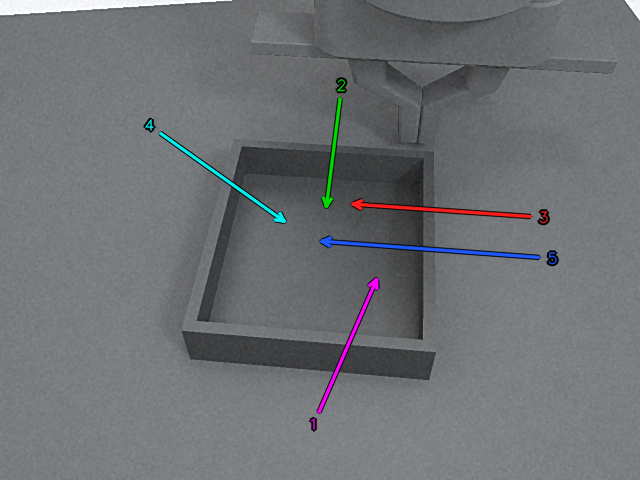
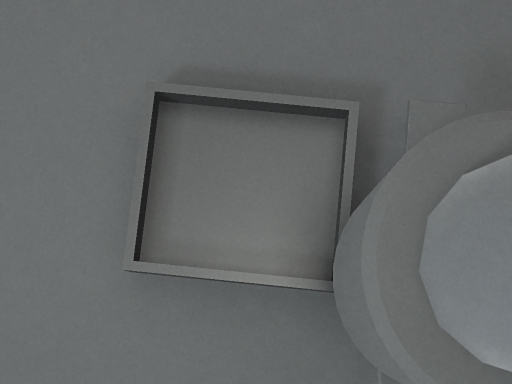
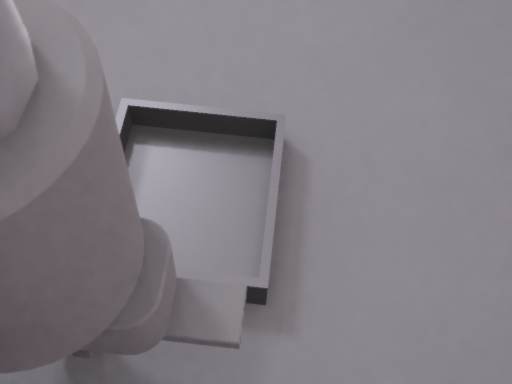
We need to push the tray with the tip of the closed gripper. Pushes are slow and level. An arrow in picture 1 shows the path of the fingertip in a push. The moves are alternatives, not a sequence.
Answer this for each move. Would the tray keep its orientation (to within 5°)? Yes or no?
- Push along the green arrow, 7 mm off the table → Yes
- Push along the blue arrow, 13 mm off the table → Yes
